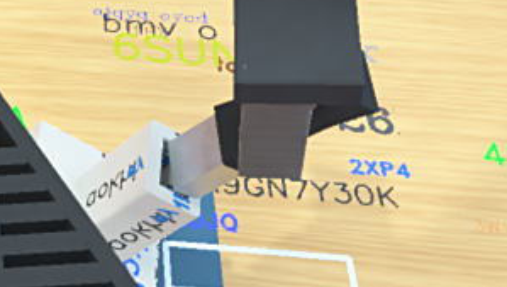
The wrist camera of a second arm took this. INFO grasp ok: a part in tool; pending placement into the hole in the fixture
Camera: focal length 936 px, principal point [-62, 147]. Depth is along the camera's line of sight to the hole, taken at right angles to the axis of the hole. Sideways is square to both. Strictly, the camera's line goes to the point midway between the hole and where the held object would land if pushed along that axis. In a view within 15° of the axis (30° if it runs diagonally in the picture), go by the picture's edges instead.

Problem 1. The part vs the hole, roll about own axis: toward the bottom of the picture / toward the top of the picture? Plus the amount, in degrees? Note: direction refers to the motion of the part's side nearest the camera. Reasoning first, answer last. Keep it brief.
Across its leading end, its midline runs from [178, 148] to [184, 194]
Matched to the hole, that would run from [182, 150] to [179, 192]
So it's rolled about 12° toward the bottom of the picture
Final answer: Down, 12°

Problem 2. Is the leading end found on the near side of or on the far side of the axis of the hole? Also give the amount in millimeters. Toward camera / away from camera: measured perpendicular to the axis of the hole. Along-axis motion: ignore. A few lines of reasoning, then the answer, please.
Leading end at [181, 171], hole at [175, 167]
Gap along the axis ≈ 0.6 mm
Pushed straight in, it lands at [179, 172]
Its miss has a component of 1.0 px to the far side
Scale that way ≈ 2.31 px/mm
Offset = 1.0 / 2.31 = 0.4 mm
Final answer: Far side, 0.4 mm

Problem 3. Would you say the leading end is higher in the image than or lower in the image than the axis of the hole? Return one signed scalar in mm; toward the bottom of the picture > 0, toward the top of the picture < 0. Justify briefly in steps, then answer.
Leading end at [181, 171], hole at [175, 167]
Gap along the axis ≈ 0.6 mm
Pushed straight in, it lands at [179, 172]
Its miss has a component of 6.2 px toward the bottom of the picture
Scale that way ≈ 3.65 px/mm
Offset = 6.2 / 3.65 = 1.7 mm
Final answer: 1.7

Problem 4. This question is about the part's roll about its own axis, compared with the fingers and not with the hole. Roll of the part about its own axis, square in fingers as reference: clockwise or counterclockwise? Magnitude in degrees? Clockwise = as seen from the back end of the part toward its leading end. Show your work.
Across its leading end, its midline runs from [178, 148] to [184, 194]
Square in the fingers, that would run from [182, 150] to [179, 192]
So it's rolled about 12° counterclockwise
Final answer: Counterclockwise, 12°
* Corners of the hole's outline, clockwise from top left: [164, 138], [189, 152], [186, 197], [160, 183]
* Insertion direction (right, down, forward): [-0.46, 0.46, 0.76]
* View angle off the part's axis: 54°
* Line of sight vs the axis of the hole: 51°
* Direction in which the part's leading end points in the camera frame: [-0.53, 0.43, 0.73]
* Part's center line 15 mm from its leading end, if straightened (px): [218, 146]
